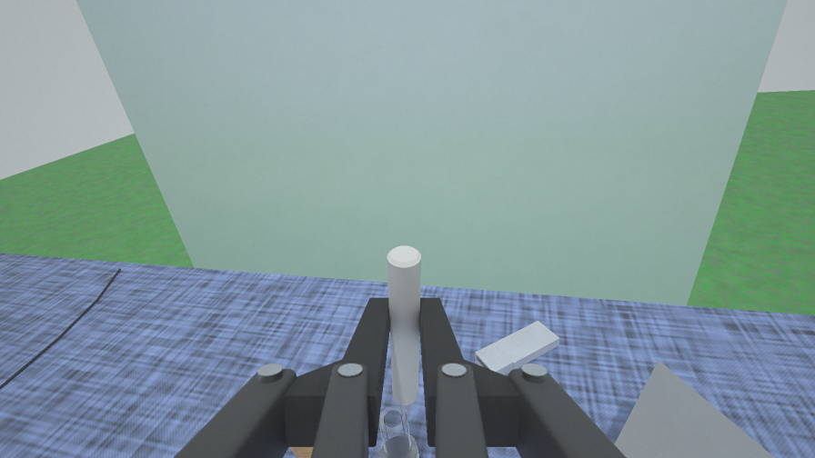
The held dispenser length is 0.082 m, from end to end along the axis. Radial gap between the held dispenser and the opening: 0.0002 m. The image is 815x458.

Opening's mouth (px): (392, 418)
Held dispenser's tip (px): (405, 418)
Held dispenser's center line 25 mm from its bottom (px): (405, 380)
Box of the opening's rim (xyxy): [383, 410, 402, 427]
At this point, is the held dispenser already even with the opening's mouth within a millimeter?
Yes
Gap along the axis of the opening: 0.0002 m
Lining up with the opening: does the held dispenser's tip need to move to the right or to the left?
Left
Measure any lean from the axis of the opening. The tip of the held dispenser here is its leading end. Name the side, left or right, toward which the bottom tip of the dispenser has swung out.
left
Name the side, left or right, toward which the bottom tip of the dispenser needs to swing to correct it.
right
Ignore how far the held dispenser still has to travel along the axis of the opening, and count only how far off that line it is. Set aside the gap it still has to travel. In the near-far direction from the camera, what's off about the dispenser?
It's too near the camera.
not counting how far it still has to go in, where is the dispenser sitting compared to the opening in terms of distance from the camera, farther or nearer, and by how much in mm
nearer, 1.5 mm
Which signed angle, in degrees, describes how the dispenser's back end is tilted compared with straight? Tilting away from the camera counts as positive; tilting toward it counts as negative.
-6°
